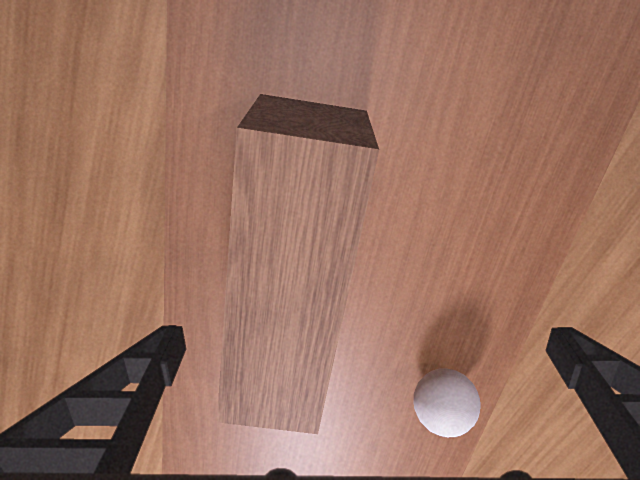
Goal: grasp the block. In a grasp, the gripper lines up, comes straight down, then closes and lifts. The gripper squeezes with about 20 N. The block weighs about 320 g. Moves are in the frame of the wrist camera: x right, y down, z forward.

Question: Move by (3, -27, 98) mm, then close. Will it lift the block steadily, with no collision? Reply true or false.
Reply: false

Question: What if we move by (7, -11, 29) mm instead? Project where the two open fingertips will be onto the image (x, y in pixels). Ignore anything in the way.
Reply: (230, 286) and (527, 287)

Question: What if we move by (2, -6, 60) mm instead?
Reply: (231, 291) and (479, 292)

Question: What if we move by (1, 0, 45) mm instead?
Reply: (221, 312) and (491, 313)

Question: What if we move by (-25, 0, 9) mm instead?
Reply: (108, 331) and (447, 332)
